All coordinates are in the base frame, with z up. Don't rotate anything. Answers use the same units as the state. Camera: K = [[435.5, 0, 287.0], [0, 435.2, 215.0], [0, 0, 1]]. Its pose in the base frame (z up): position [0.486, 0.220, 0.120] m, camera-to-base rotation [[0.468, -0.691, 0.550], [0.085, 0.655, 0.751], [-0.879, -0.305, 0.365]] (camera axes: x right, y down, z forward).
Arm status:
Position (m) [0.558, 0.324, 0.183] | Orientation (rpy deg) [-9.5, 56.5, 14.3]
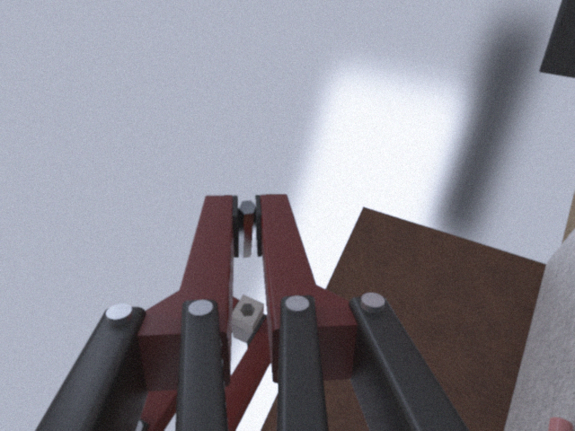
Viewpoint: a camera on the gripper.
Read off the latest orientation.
[-9.5, 56.5, 14.3]
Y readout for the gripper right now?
0.324 m
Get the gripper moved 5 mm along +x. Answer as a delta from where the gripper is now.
[0.005, 0.000, 0.000]
